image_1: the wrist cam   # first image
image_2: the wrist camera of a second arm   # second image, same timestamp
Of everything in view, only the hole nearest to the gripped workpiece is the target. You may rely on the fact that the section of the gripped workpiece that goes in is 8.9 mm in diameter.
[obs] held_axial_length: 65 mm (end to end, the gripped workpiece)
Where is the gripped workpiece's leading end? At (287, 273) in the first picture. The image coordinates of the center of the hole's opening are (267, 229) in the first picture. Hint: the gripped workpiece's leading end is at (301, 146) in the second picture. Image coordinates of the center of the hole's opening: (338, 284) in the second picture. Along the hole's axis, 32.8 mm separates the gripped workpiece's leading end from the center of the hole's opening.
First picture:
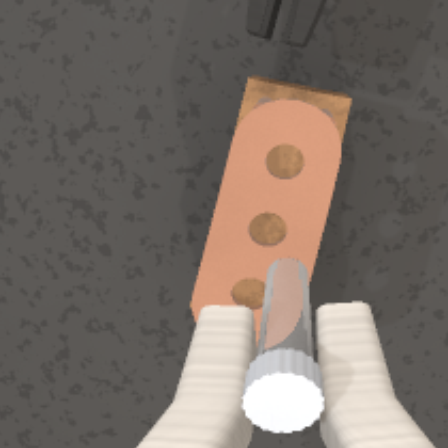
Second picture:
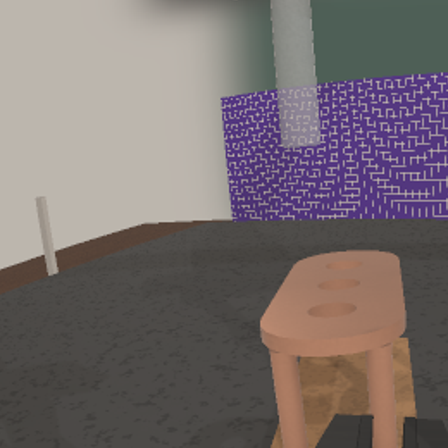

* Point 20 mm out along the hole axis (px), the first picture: (264, 248)
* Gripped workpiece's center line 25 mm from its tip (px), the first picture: (286, 311)
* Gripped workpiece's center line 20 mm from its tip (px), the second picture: (294, 60)
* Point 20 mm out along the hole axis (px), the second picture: (332, 199)
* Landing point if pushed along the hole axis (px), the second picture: (313, 284)
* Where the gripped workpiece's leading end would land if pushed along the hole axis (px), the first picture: (289, 238)
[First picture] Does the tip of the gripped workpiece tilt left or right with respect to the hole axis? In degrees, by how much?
1 deg left
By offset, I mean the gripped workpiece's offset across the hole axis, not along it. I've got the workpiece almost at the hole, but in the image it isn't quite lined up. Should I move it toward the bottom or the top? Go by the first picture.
top
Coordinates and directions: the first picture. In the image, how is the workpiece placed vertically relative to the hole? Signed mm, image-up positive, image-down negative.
-2.6 mm
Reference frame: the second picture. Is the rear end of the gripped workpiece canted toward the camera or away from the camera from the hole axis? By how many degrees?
0 deg
